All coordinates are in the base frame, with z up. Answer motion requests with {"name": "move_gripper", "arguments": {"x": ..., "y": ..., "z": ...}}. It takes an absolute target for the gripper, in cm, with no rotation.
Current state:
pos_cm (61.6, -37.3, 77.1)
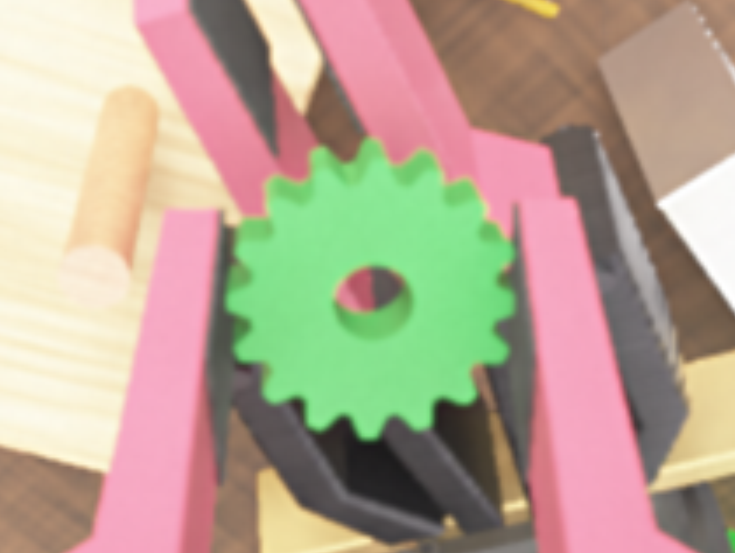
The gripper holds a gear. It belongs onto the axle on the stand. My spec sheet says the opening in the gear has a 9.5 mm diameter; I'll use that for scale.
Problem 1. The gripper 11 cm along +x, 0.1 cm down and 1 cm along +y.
{"name": "move_gripper", "arguments": {"x": 72.6, "y": -36.3, "z": 77.0}}
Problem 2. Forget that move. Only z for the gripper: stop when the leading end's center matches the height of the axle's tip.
{"name": "move_gripper", "arguments": {"x": 61.6, "y": -37.3, "z": 76.7}}
